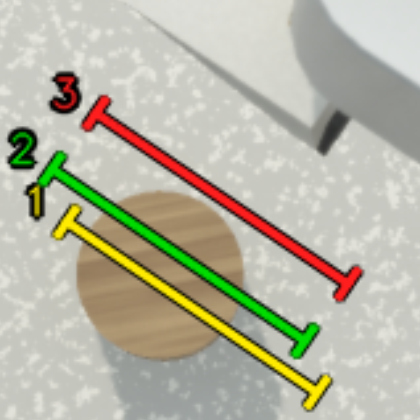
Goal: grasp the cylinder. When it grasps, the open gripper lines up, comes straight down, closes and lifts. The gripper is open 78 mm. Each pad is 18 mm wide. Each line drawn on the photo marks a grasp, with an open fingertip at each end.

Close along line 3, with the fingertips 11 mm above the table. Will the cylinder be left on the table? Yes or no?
Yes
